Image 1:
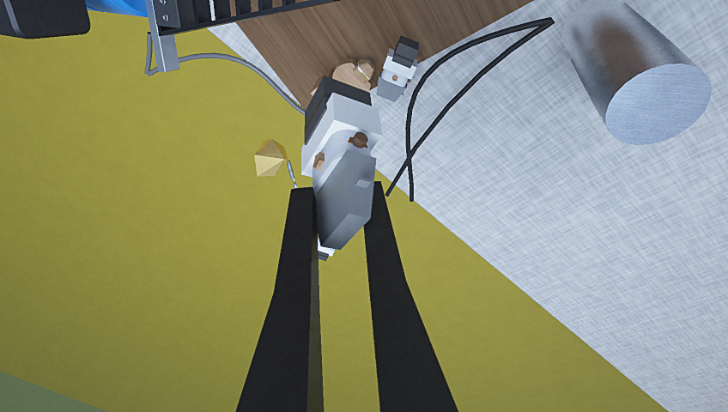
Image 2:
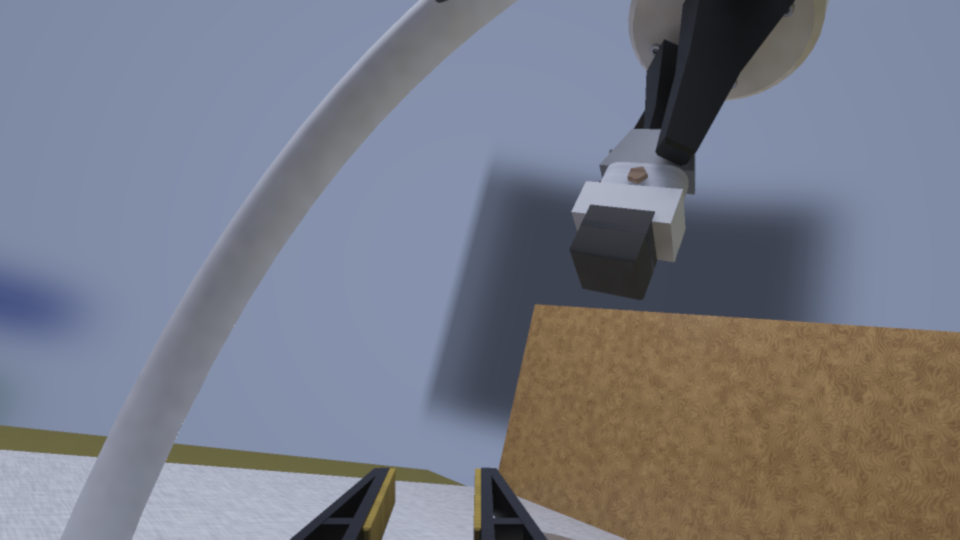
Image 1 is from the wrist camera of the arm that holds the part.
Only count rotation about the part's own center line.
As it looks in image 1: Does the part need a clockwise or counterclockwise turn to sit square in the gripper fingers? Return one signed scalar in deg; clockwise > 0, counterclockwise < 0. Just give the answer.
-30
